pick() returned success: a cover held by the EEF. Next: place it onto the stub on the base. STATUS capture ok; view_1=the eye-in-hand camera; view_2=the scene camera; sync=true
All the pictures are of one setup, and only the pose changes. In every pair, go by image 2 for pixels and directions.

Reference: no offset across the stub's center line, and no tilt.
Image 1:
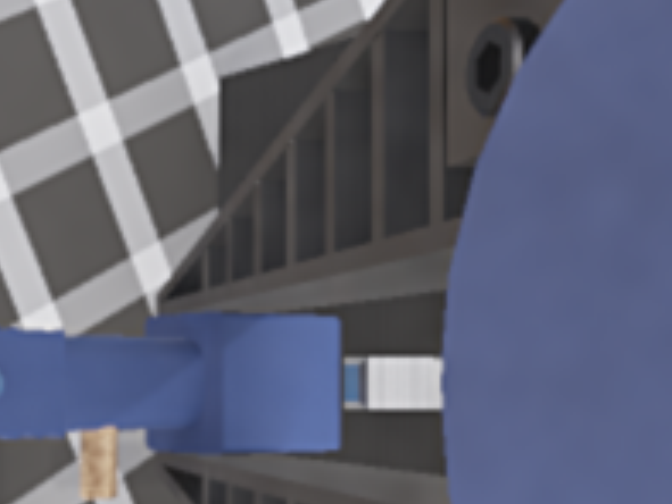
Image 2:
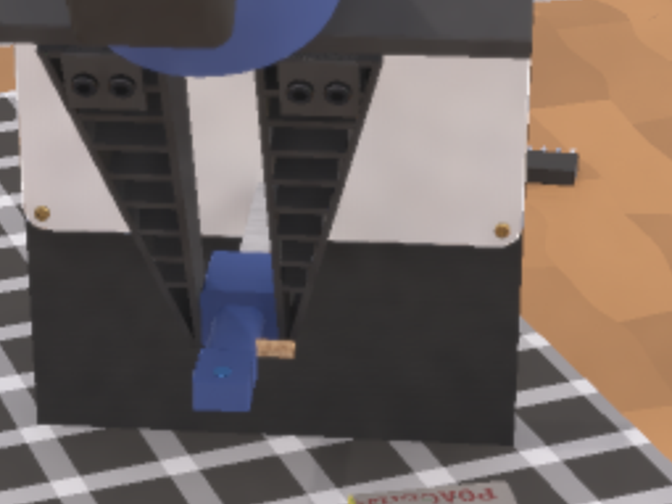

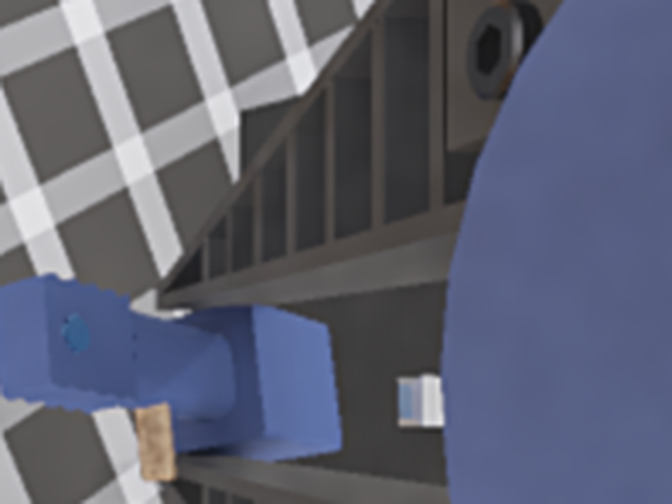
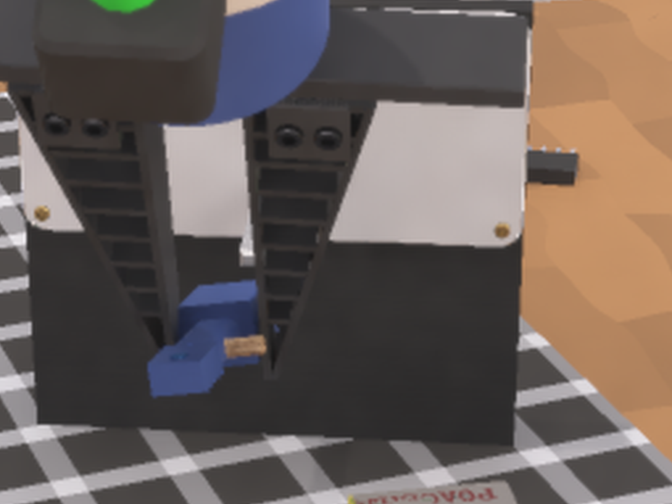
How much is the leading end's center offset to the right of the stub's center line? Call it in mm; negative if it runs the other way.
-0.8
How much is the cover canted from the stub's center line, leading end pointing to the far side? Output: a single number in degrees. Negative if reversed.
+11
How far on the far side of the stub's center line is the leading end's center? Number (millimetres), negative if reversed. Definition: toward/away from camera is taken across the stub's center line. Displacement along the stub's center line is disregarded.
+1.7
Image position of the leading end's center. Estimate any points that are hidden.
(238, 312)

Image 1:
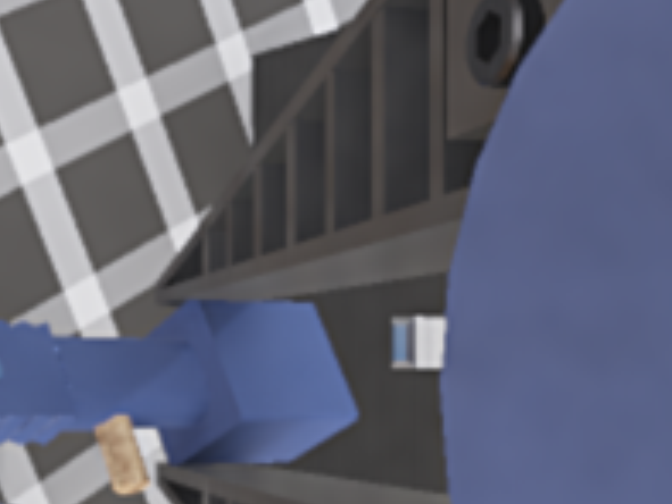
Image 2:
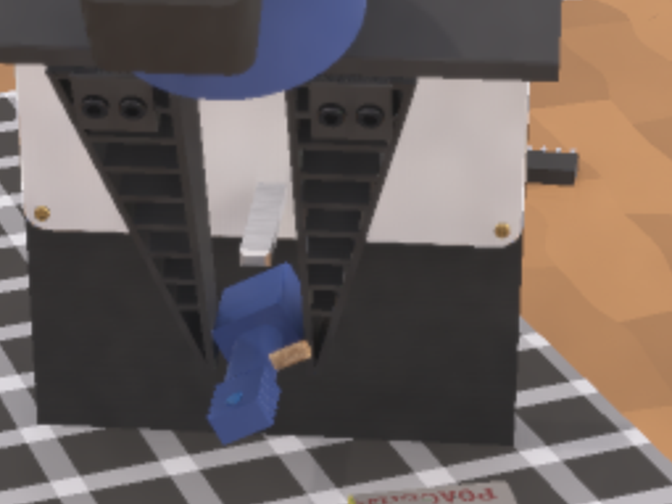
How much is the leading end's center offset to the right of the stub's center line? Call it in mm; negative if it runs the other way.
+6.1
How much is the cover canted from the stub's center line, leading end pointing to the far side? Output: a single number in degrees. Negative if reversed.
0
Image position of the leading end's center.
(269, 301)

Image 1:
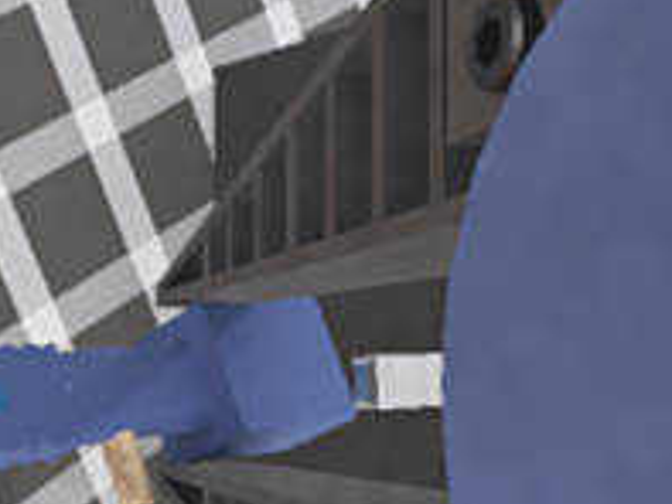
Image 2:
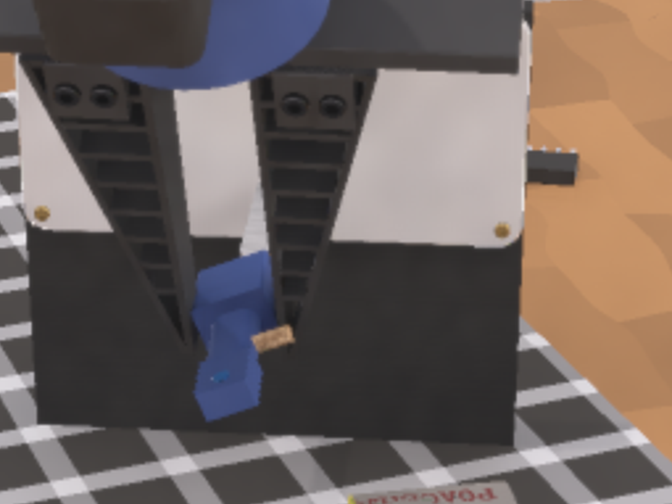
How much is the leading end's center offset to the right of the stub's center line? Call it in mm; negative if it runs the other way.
-1.2
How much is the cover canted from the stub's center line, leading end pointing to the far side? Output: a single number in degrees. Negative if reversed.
+2
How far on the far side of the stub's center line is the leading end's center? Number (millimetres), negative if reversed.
+2.2
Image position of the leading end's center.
(243, 286)

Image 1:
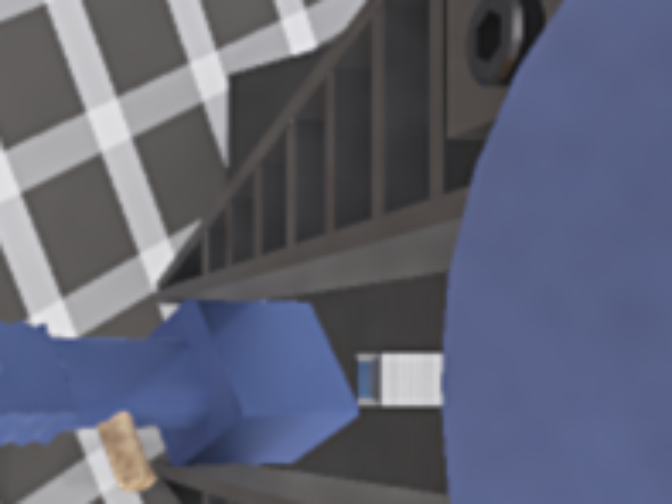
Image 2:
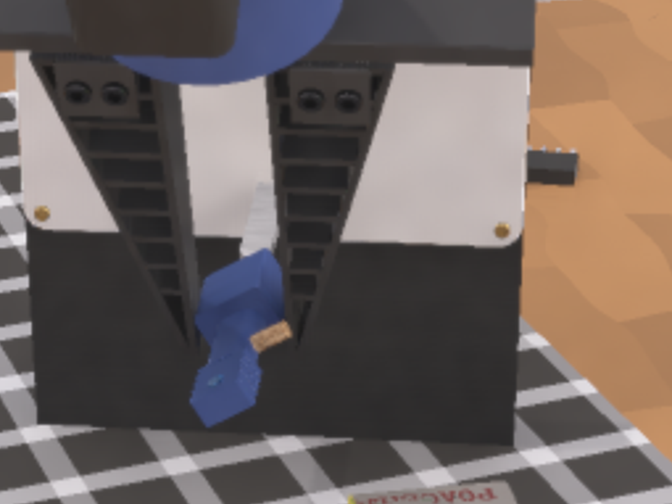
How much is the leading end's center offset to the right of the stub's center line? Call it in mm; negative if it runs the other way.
+0.8
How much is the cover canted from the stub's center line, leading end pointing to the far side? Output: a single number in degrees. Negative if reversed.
0
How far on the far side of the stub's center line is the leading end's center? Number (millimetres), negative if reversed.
+1.1
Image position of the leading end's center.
(251, 286)

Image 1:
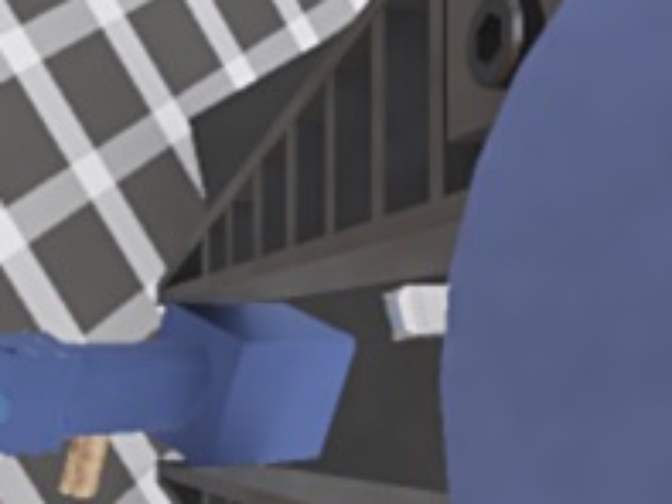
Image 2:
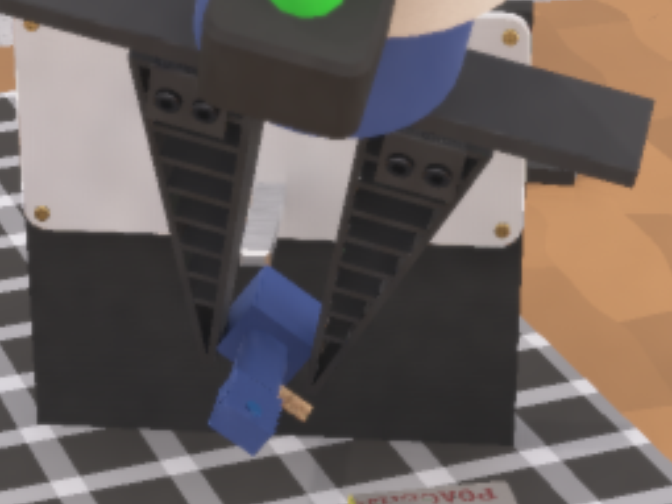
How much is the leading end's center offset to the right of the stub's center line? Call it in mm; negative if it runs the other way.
+8.5
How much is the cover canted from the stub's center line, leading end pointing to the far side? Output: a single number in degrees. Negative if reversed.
-1
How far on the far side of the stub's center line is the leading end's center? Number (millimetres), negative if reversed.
-2.6
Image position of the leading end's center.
(278, 307)
